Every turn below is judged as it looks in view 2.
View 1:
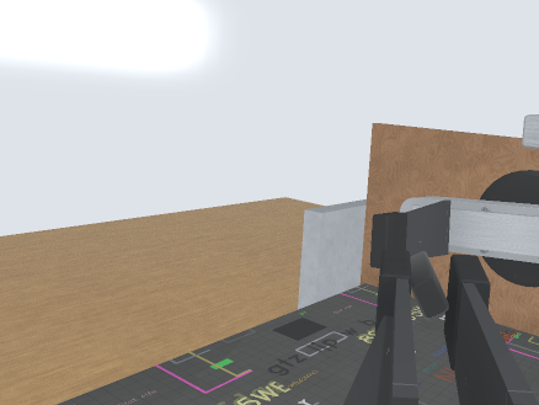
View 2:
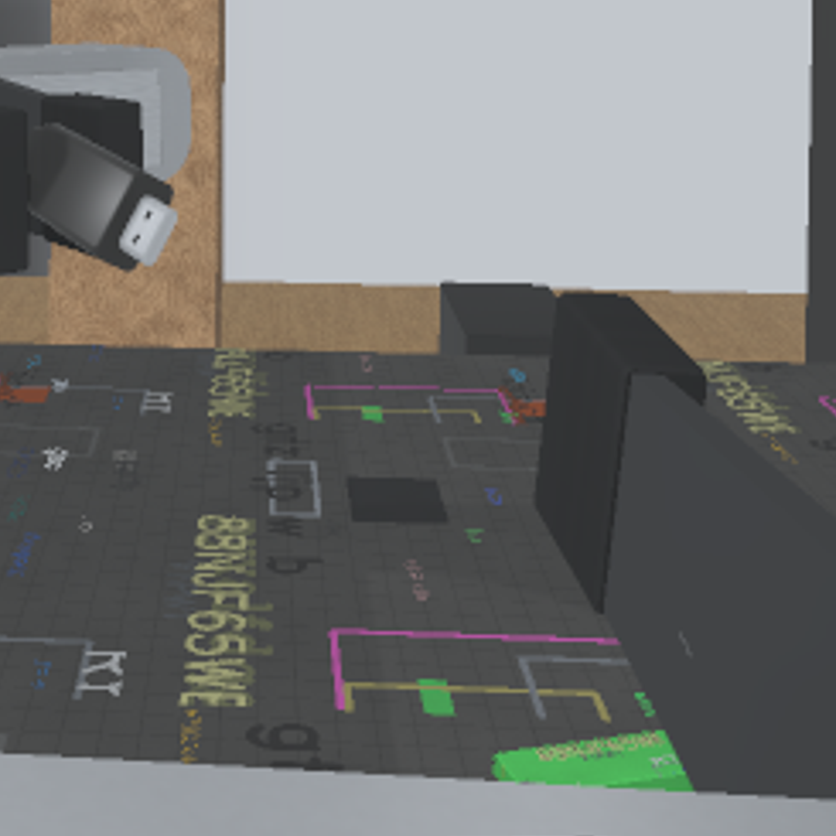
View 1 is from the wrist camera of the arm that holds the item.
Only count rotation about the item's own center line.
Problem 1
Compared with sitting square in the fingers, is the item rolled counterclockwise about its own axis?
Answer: no
